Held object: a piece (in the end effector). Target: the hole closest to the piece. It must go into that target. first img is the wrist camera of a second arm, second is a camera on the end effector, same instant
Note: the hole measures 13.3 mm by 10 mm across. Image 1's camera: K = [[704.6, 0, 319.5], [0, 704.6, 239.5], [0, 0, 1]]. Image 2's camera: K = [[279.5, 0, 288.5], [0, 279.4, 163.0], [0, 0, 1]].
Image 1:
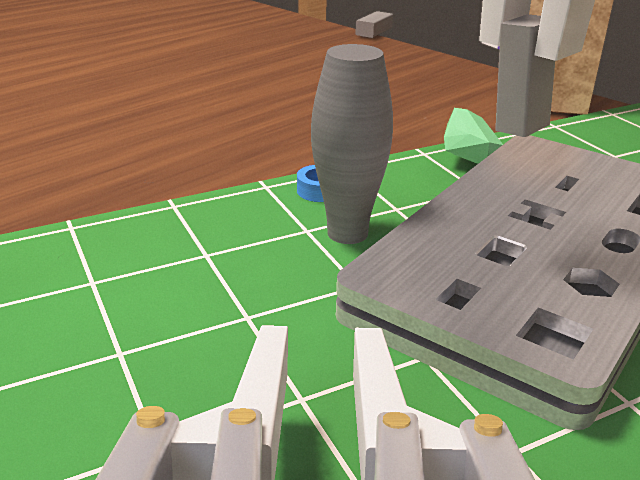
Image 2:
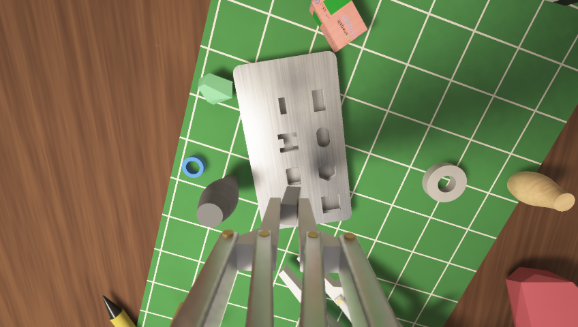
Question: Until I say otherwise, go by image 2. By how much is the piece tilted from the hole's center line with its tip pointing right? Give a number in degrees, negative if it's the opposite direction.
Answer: 6
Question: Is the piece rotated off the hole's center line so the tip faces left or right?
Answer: Right
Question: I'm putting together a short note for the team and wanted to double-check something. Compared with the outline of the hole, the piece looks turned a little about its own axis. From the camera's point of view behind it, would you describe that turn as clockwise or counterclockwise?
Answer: Clockwise
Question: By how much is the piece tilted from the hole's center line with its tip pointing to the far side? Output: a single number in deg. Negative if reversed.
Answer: -1
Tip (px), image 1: (522, 127)
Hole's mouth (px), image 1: (501, 250)
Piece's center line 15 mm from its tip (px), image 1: (526, 71)
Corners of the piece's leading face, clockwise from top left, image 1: (494, 130), (520, 117), (551, 124), (525, 137)
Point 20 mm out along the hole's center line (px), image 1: (512, 190)
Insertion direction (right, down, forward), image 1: [-0.01, 0.85, 0.52]
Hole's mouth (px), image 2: (293, 176)
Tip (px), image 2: (293, 195)
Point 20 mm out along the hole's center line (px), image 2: (293, 185)
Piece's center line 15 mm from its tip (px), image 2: (290, 205)
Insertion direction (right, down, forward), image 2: [0.01, -0.27, 0.96]
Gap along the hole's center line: 39 mm
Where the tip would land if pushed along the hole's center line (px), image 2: (293, 176)
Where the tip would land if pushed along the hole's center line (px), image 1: (501, 250)
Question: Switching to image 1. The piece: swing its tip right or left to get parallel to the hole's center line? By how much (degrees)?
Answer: 6° left
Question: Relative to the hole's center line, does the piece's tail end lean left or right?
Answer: Left
